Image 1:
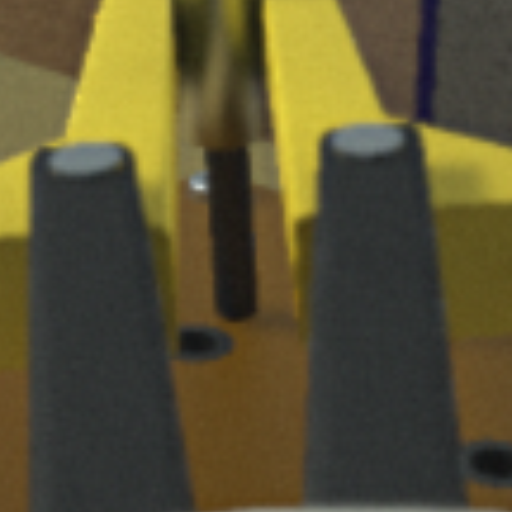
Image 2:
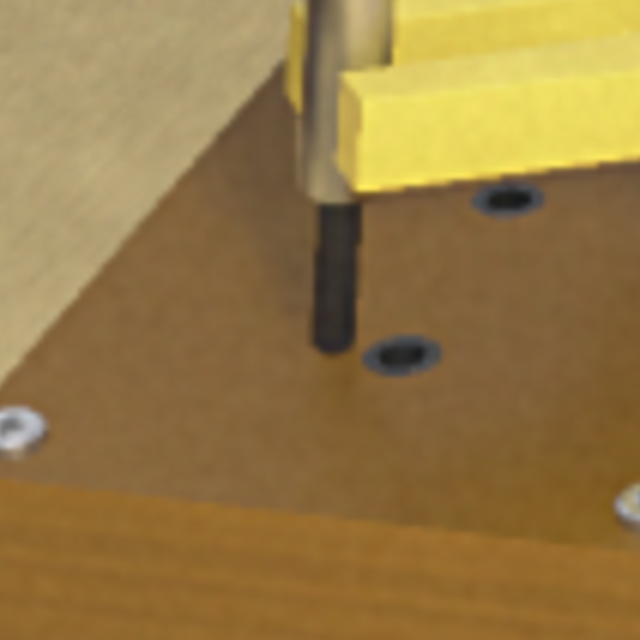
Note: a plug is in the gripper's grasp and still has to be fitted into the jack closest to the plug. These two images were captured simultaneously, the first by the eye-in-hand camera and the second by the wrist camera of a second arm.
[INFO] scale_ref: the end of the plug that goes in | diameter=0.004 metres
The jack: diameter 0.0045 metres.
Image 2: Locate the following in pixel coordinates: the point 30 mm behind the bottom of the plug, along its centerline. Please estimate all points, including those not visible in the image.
(347, 66)

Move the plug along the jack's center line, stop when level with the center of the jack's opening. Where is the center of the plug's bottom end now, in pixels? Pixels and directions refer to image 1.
(237, 317)

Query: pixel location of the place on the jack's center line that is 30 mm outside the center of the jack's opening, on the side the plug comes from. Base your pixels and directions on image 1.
(204, 8)

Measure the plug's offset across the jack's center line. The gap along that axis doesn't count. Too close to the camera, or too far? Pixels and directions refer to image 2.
Too far.

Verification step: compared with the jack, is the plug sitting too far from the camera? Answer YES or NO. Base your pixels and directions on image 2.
YES

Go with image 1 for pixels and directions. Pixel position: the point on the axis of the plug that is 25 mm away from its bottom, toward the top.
(220, 55)

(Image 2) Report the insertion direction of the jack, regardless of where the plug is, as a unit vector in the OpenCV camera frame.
[-0.01, 0.90, 0.44]

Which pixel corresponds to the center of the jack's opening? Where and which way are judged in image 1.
(193, 343)

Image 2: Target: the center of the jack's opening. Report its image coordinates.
(402, 355)

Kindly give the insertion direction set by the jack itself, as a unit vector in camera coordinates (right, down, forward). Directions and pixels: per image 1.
[-0.04, 0.98, 0.19]

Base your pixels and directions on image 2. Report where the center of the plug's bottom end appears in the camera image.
(332, 347)

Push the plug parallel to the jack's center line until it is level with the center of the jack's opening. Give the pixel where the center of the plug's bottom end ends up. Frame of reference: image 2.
(333, 350)

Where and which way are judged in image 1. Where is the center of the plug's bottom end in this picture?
(237, 314)

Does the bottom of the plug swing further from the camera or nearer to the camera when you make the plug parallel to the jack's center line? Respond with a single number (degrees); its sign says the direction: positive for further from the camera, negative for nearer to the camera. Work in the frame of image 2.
-3

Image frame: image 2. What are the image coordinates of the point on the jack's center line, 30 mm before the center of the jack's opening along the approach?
(378, 66)

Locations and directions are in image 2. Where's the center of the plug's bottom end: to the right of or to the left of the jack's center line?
left

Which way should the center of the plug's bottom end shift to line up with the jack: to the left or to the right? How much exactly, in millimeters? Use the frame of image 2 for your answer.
right, 6.2 mm

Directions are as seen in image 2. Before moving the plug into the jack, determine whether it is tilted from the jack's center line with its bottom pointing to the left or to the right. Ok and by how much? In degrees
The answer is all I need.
left, 7°

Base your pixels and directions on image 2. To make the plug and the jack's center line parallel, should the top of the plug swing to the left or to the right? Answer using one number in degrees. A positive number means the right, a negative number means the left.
-7
